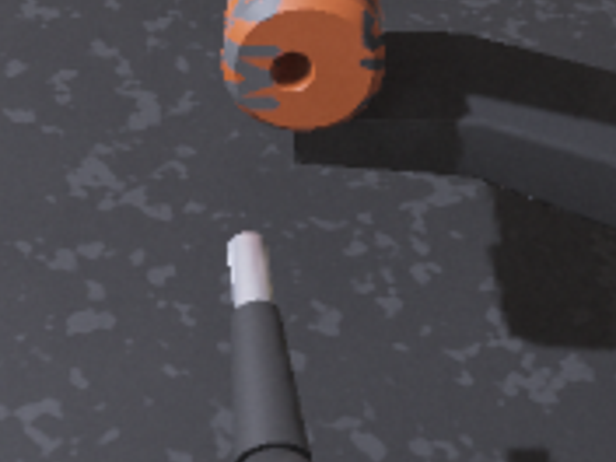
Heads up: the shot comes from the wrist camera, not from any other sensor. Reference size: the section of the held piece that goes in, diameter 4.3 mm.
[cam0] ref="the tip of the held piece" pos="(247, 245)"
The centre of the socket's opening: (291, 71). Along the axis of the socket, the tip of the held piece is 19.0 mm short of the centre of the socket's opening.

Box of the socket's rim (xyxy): [271, 53, 312, 89]
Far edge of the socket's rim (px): (290, 89)
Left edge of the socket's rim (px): (271, 71)
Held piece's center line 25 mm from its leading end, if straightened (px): (238, 418)
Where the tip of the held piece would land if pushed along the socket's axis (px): (252, 142)
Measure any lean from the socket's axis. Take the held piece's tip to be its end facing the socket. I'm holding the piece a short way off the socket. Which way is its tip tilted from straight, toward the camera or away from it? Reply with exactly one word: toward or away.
toward
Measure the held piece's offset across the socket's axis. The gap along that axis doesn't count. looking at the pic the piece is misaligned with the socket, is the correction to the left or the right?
to the right
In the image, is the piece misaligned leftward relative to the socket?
Yes
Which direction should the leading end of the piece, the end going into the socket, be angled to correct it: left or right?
right
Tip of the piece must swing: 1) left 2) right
2
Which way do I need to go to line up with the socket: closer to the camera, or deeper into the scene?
Closer to the camera.
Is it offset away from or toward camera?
Away
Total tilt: 7 deg
